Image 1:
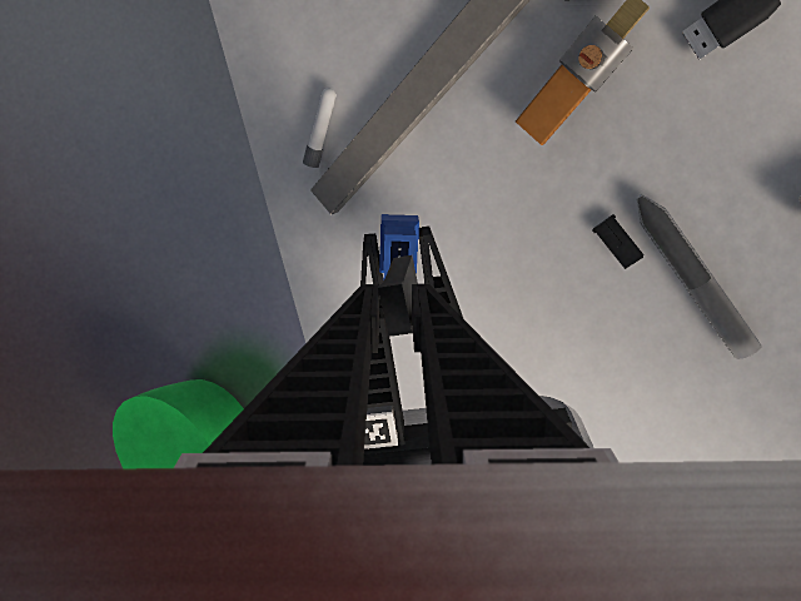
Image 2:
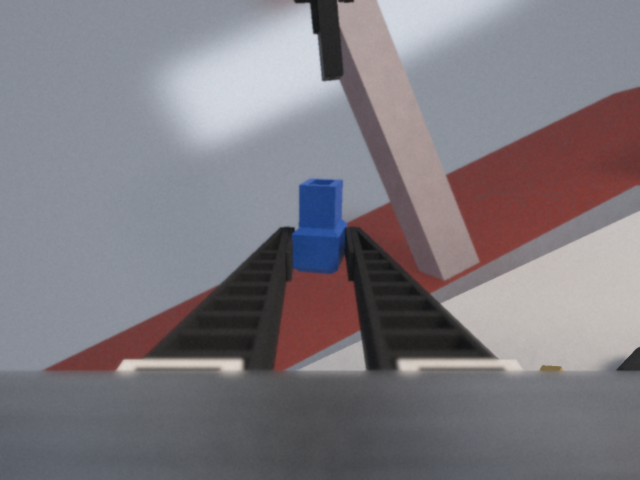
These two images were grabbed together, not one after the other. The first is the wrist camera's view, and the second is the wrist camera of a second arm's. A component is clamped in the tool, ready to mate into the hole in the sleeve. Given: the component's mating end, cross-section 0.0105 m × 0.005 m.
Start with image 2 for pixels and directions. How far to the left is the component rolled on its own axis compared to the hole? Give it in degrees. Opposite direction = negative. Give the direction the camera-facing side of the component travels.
-14

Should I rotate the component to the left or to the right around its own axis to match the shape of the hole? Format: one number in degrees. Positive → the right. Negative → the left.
-14

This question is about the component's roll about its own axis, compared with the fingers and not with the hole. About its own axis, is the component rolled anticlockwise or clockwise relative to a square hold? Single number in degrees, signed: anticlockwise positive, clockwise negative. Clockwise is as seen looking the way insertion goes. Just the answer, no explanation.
+11

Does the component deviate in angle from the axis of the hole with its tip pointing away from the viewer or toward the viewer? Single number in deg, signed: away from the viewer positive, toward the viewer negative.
-1

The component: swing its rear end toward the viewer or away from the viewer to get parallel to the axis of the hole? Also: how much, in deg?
toward, 1 deg

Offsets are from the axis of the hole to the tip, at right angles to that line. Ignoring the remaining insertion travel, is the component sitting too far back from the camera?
Yes.

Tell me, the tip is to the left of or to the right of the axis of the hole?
right

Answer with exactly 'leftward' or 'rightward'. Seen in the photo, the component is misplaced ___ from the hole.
rightward

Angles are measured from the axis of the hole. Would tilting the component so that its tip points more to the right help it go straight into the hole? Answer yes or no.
no

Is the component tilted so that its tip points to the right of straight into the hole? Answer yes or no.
yes
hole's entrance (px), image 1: (399, 258)
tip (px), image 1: (406, 274)
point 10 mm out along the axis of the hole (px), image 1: (399, 268)
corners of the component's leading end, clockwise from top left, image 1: (393, 257), (412, 254), (419, 291), (401, 294)
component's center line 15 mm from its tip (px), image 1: (400, 294)
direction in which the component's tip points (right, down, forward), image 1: [0.11, -0.36, 0.93]
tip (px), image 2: (332, 78)
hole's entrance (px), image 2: (322, 182)
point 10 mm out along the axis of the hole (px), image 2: (322, 145)
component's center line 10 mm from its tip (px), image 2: (328, 38)
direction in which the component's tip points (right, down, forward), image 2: [0.10, 0.97, 0.24]
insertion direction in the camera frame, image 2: [-0.02, 0.97, 0.25]
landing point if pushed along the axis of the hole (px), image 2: (329, 180)
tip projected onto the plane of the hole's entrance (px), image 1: (404, 247)
